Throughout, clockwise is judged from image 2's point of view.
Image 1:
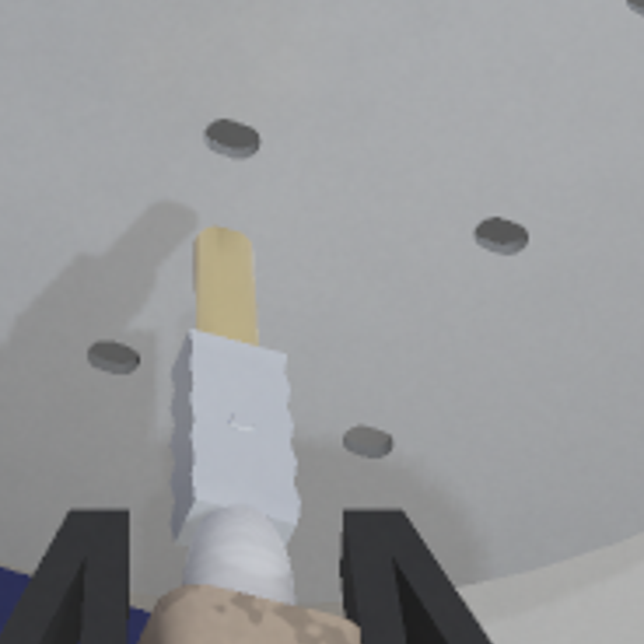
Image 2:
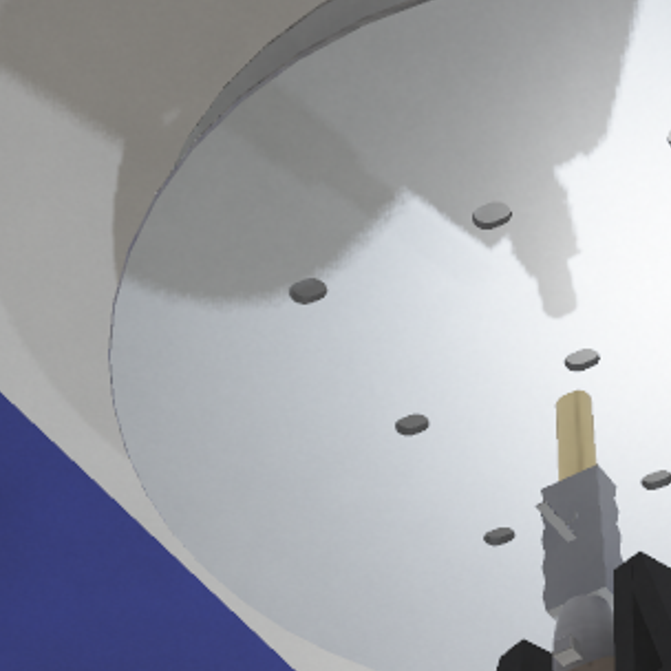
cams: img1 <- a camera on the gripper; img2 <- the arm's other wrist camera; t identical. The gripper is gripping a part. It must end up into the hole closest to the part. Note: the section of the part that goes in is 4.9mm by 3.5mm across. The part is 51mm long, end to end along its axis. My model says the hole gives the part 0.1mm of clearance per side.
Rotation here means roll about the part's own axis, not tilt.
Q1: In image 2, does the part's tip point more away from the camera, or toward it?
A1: away
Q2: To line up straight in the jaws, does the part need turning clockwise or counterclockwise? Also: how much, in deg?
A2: counterclockwise, 18°
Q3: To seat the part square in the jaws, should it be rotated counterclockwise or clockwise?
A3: counterclockwise
